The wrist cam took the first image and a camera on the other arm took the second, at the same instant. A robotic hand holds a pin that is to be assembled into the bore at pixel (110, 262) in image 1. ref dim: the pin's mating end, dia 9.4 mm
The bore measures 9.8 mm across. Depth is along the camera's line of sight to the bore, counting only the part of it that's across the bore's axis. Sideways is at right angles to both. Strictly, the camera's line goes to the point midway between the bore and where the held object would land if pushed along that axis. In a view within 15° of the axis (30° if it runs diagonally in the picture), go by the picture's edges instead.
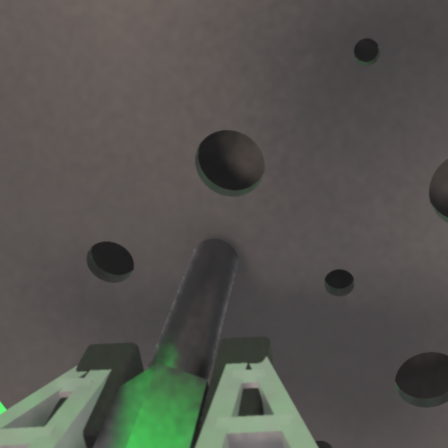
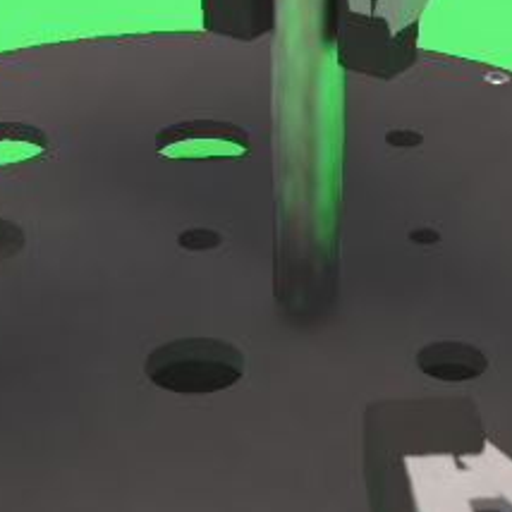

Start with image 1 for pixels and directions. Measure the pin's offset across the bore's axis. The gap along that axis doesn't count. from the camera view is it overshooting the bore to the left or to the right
to the right
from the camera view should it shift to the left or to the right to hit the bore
to the left
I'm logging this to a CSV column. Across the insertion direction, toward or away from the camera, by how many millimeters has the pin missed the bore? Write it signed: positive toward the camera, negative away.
13.1
